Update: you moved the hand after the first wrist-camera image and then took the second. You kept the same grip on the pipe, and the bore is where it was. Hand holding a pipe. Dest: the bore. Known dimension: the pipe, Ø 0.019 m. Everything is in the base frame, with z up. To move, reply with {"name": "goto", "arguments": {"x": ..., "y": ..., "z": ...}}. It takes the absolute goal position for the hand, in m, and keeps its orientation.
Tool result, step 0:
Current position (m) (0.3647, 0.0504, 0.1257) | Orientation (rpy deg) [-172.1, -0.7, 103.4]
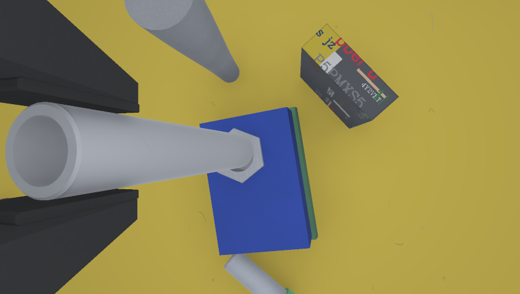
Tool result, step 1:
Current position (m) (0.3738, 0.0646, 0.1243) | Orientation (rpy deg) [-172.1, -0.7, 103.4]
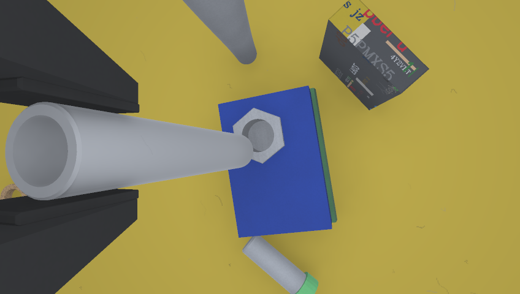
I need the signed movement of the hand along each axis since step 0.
(0.0091, 0.0142, -0.0014)
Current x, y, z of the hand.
(0.3738, 0.0646, 0.1243)
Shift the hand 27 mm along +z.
{"name": "goto", "arguments": {"x": 0.3738, "y": 0.0646, "z": 0.1513}}
